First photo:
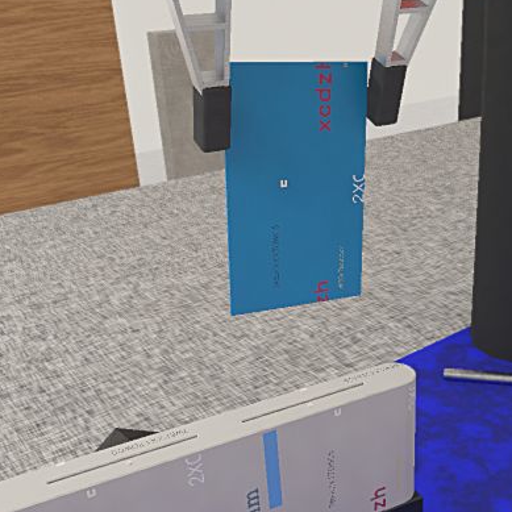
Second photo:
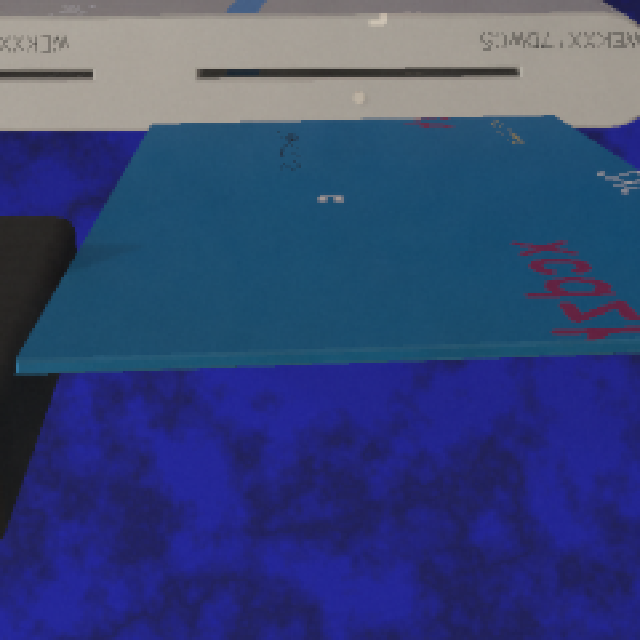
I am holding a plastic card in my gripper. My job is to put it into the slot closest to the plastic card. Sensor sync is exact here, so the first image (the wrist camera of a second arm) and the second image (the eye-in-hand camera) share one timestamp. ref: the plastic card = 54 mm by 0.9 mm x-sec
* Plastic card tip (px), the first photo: [298, 305]
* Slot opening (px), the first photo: [305, 401]
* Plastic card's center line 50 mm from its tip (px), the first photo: [298, 170]
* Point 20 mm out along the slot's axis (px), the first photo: [303, 357]
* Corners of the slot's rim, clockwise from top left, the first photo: [244, 419], [361, 382], [363, 384], [245, 421]
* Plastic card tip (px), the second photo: [355, 122]
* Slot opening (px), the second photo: [358, 73]
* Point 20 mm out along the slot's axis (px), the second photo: [357, 97]
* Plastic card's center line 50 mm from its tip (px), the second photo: [396, 212]
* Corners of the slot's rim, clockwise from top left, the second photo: [204, 70], [514, 68], [514, 76], [204, 78]
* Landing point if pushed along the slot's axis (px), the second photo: [358, 66]
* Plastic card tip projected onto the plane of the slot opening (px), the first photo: [304, 399]

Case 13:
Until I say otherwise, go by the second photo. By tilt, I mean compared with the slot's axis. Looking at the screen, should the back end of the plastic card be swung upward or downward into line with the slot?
downward

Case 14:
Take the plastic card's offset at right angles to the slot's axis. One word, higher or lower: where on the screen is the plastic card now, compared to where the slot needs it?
higher

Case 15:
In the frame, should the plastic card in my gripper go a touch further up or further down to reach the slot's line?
down

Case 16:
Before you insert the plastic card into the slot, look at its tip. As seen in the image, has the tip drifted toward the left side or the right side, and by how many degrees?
The left side, 5 degrees

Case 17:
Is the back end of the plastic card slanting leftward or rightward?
It slants rightward.
